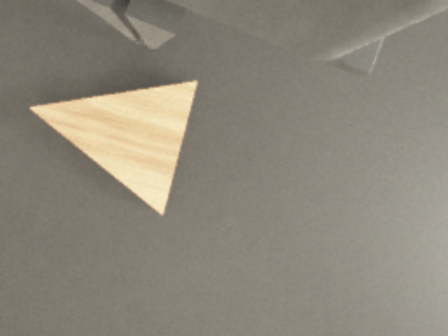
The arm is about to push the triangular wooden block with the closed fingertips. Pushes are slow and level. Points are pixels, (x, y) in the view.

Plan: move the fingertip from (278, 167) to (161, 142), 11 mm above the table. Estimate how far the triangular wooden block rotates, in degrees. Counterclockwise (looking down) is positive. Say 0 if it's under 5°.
0
